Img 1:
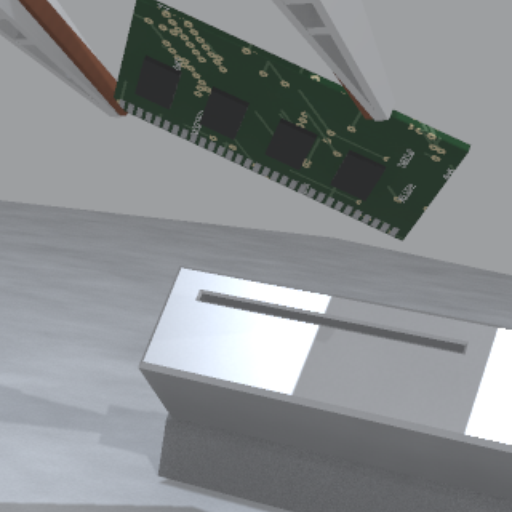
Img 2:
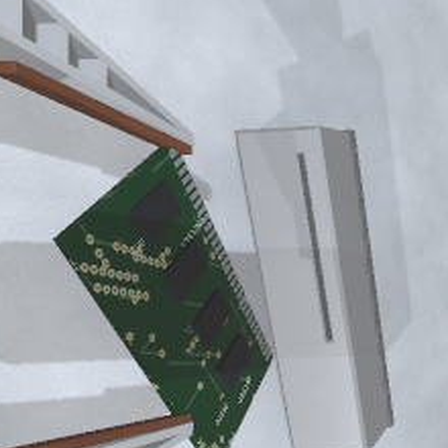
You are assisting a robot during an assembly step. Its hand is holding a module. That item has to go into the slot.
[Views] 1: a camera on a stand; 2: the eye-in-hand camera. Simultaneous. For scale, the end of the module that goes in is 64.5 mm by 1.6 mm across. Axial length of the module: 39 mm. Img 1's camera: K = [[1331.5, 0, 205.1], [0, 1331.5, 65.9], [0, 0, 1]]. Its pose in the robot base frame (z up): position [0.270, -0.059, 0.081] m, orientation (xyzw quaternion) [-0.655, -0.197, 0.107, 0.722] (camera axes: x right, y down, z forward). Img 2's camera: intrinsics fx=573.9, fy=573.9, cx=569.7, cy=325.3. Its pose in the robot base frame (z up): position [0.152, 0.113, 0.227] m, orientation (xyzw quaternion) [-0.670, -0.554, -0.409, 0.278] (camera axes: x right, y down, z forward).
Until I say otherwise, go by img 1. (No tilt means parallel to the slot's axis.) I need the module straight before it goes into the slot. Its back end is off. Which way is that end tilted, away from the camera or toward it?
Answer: Toward the camera.
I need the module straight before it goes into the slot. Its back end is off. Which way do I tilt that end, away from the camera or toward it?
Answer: Away from the camera.
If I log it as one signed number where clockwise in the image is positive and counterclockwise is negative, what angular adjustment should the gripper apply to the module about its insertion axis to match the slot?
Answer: -2.9°
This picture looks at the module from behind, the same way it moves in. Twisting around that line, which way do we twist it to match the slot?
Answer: Counterclockwise.
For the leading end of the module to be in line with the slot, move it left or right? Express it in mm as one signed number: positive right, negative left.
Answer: 0.8
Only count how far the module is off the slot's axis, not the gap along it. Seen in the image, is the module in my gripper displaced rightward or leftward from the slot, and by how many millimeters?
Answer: Leftward, 0.8 mm
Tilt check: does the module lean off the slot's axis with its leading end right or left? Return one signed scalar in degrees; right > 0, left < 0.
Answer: -21.6
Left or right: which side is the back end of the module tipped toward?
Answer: Right
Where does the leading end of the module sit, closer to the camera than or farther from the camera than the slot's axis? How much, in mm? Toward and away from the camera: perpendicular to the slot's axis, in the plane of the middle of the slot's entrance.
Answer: Farther, 4.0 mm
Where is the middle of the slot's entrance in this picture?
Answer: [326, 320]
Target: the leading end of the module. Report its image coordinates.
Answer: [257, 169]
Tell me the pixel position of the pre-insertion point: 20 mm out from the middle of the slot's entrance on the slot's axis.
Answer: [307, 276]
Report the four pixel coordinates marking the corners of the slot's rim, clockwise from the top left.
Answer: [204, 292], [460, 342], [458, 350], [201, 299]
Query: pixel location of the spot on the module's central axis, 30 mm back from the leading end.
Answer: [291, 96]
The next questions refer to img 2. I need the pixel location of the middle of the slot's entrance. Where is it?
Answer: [314, 251]
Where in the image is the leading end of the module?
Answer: [228, 264]
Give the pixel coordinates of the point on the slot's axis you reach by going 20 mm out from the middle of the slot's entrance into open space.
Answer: [288, 258]
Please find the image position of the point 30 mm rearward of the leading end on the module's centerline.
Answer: [171, 346]
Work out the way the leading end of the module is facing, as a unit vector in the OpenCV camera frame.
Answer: [-0.05, -0.66, 0.75]
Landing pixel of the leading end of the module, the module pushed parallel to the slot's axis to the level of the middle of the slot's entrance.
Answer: [321, 241]
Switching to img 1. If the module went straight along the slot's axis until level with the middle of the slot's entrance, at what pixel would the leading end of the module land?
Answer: [316, 307]
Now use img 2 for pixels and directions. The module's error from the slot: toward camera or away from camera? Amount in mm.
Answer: Toward camera, 3.2 mm.
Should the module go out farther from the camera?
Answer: Yes
